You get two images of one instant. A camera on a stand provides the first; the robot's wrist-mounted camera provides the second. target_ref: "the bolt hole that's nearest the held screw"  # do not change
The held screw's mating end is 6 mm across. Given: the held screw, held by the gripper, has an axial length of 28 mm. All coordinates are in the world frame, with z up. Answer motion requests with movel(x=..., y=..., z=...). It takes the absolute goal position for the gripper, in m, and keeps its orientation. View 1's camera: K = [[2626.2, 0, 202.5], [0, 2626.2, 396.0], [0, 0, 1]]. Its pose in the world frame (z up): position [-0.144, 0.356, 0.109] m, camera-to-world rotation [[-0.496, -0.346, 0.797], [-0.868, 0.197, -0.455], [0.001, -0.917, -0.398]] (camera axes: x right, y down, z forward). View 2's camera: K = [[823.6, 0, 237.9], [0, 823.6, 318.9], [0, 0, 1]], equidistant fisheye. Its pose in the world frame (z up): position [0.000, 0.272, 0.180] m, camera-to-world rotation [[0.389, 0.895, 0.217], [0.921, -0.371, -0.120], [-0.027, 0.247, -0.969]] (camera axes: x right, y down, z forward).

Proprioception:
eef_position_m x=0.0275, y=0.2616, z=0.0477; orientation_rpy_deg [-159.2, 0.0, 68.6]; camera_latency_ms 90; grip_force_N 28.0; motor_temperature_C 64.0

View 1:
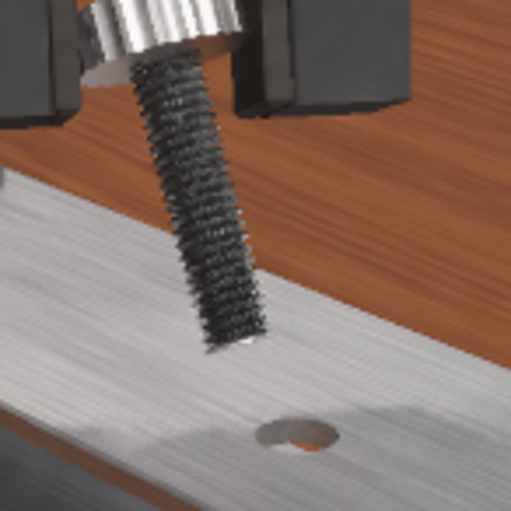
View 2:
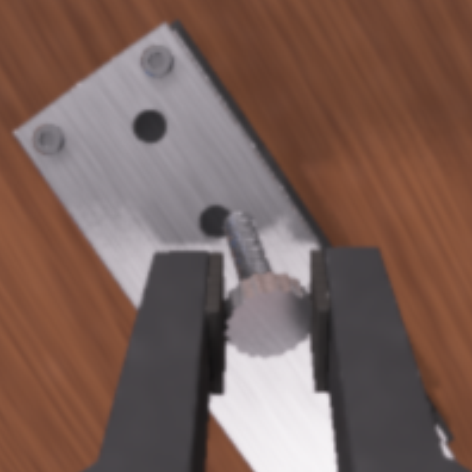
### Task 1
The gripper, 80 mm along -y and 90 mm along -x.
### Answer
movel(x=-0.0625, y=0.1816, z=0.0477)

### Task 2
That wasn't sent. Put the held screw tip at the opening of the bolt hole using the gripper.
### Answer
movel(x=0.0263, y=0.2571, z=0.0398)
